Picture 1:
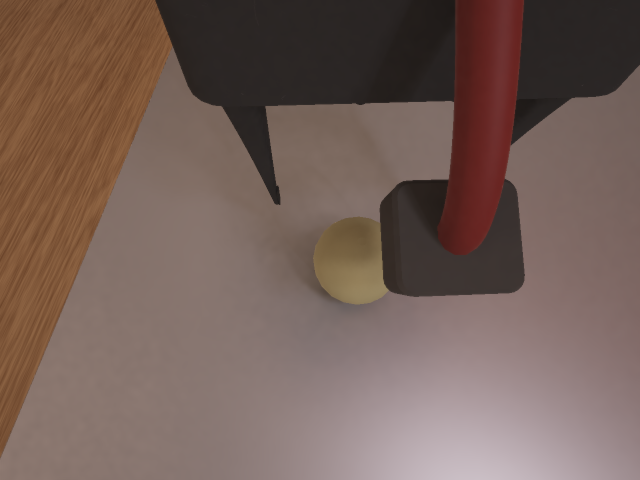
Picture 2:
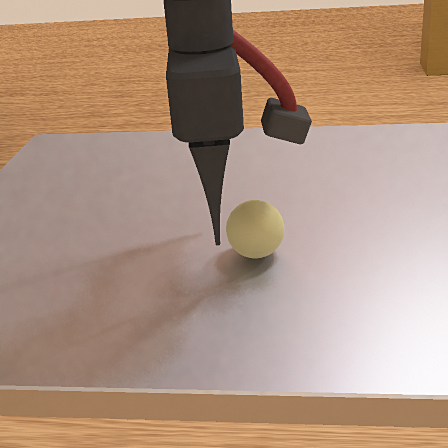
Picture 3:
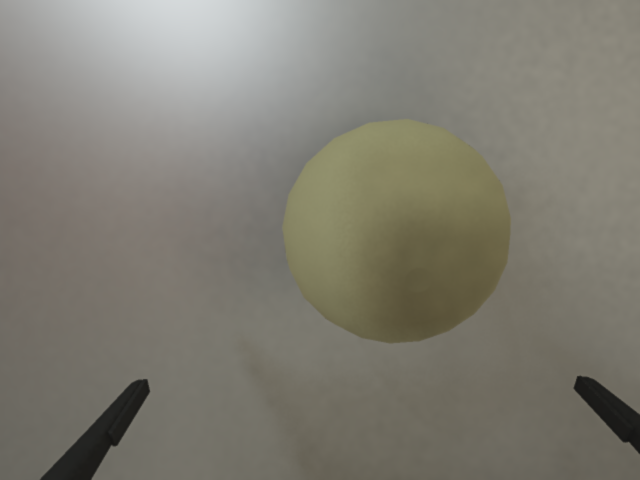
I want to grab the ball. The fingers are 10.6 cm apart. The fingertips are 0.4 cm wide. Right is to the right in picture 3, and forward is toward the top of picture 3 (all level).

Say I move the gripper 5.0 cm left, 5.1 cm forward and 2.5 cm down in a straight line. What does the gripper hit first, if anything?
The ball
